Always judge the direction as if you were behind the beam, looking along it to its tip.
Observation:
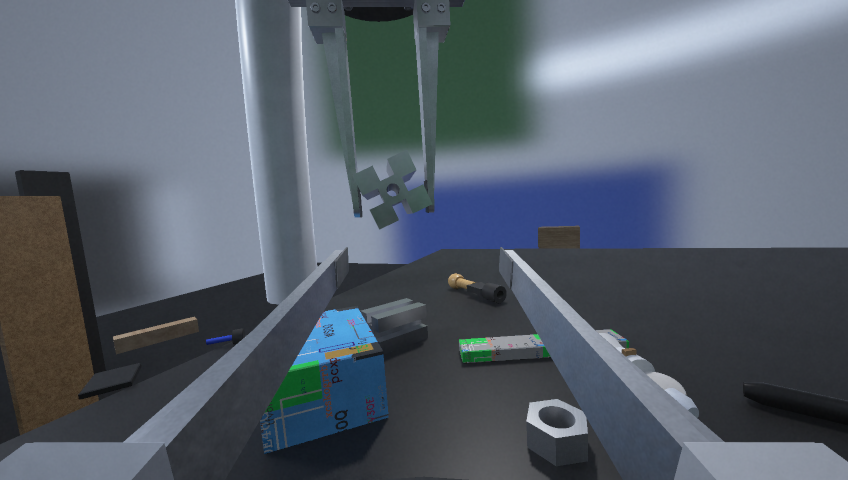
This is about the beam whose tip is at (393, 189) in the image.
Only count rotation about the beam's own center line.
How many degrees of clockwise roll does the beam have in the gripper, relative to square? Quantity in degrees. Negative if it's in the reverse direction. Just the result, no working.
22
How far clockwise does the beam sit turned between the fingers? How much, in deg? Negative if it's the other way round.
22
